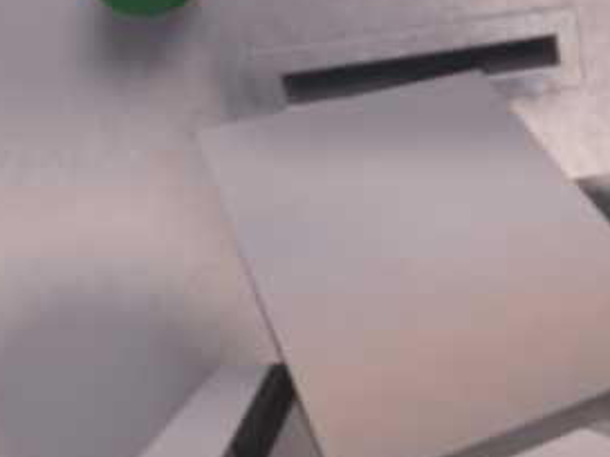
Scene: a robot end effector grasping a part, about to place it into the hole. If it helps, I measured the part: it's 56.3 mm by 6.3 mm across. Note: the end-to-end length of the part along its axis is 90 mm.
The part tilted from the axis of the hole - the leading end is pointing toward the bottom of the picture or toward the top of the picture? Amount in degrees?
18° up
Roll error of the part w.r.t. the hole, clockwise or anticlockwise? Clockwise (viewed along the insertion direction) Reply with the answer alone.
Clockwise
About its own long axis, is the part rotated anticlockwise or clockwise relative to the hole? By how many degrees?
3° clockwise
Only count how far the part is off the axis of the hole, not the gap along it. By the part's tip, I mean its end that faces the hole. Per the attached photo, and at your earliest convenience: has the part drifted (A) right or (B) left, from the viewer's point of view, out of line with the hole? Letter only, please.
B
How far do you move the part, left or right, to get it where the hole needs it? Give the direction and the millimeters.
15.4 mm right
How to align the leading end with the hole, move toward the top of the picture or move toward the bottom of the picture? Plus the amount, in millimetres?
5.7 mm up
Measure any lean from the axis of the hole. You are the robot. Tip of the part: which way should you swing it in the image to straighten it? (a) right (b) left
a
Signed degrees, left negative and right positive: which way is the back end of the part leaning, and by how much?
+18°
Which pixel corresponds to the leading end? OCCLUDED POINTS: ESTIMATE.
x=347, y=111
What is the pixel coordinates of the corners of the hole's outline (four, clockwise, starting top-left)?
x=280, y=75, x=555, y=35, x=559, y=66, x=287, y=107
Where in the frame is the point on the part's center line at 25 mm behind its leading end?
x=389, y=179
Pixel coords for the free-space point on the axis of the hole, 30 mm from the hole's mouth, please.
x=427, y=102
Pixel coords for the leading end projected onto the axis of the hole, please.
x=424, y=79
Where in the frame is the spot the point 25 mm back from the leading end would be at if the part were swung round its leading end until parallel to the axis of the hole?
x=340, y=143
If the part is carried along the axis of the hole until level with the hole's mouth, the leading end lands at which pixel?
x=349, y=101
